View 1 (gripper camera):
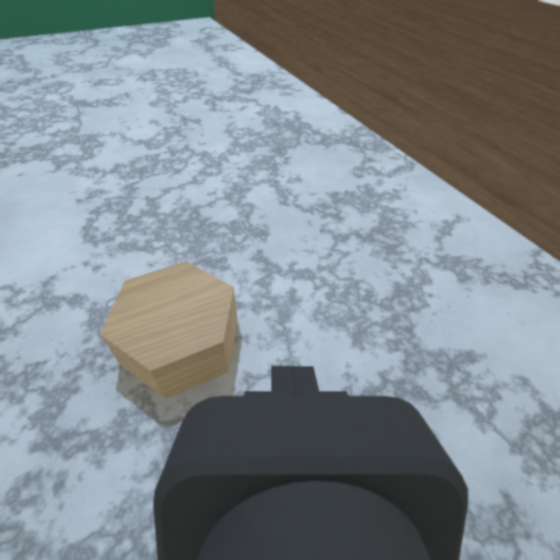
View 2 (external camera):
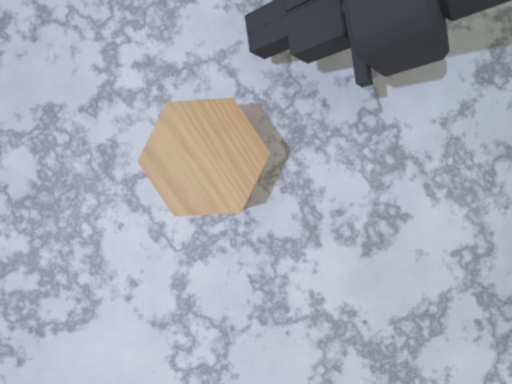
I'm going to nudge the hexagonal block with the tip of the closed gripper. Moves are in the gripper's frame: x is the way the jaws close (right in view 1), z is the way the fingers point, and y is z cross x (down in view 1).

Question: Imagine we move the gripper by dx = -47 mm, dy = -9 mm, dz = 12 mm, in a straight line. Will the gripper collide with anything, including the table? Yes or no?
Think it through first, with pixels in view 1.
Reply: Path of the gripper's tip: [292, 379] to [200, 352]
Height above the table: 24 mm to 24 mm
After 32 mm, a finger hits the hexagonal block at [210, 348].
Answer: Yes
